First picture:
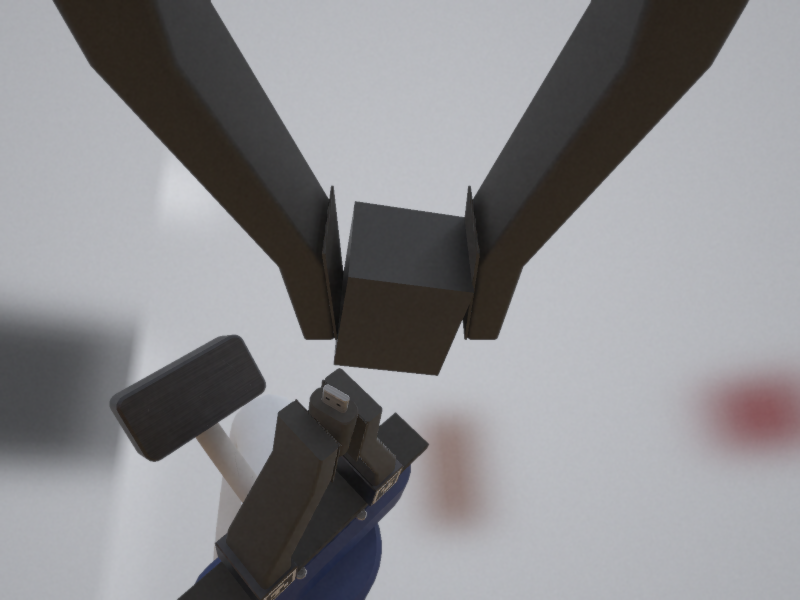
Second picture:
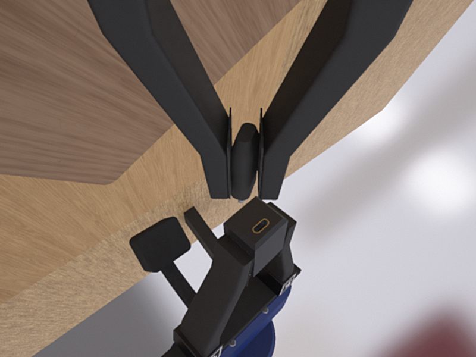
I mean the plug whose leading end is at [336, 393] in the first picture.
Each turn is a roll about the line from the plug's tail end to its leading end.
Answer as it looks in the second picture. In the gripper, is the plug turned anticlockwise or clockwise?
Clockwise
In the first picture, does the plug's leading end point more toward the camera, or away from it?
Toward
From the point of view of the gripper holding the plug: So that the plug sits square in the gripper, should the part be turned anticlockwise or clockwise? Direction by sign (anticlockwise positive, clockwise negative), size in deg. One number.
17
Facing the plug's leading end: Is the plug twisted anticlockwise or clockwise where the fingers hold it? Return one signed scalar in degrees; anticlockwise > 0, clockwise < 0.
17
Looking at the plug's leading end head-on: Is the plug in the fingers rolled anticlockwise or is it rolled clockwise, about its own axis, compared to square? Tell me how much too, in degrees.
17° anticlockwise
